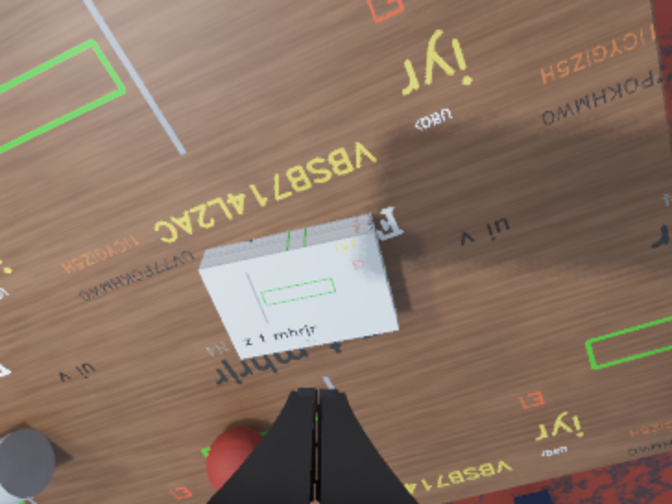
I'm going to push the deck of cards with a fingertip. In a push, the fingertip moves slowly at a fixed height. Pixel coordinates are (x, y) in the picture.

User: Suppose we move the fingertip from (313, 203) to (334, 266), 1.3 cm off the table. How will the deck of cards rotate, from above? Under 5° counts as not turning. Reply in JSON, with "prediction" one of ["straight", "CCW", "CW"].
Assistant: {"prediction": "CW"}
